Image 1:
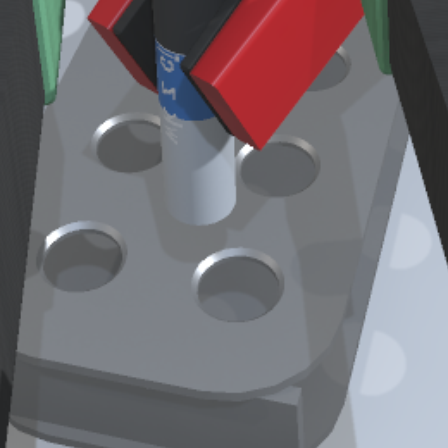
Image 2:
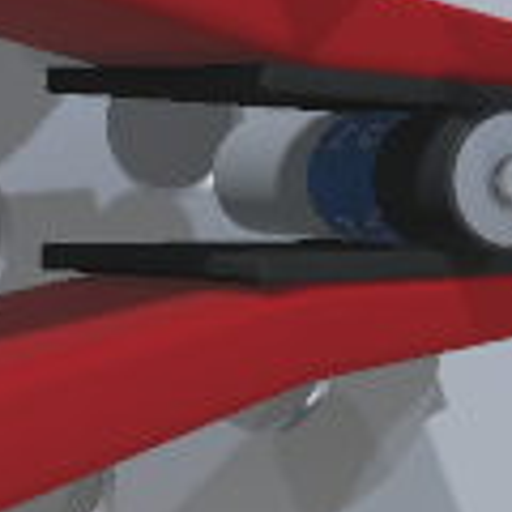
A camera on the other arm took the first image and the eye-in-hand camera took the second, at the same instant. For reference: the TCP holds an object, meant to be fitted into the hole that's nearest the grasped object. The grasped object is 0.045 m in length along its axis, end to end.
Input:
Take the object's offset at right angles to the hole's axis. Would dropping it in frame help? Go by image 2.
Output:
No
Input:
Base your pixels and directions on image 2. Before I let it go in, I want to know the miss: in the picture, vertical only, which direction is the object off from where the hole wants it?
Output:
Down
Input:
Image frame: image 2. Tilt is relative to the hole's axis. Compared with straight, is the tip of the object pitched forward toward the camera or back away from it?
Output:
The tip is pitched back away from the camera.
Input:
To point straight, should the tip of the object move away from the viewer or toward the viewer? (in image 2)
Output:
toward
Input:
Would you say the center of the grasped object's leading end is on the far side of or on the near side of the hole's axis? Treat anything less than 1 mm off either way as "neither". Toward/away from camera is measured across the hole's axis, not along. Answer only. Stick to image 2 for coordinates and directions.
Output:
Far side
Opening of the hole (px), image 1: [237, 284]
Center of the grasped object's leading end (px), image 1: [200, 200]
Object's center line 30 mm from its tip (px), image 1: [193, 42]
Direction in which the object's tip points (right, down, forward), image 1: [0.03, 0.86, 0.51]
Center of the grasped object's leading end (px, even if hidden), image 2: [265, 175]
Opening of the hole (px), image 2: [176, 124]
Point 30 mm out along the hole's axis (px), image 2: [320, 121]
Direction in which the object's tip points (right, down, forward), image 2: [-0.50, 0.00, 0.86]
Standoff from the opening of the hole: 16.4 mm
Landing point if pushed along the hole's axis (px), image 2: [191, 173]
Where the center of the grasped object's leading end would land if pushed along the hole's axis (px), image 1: [207, 276]
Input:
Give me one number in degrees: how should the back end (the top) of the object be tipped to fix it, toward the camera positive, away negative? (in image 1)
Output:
+2°
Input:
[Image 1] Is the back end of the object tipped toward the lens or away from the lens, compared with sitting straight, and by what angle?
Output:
Away from the lens, 2°
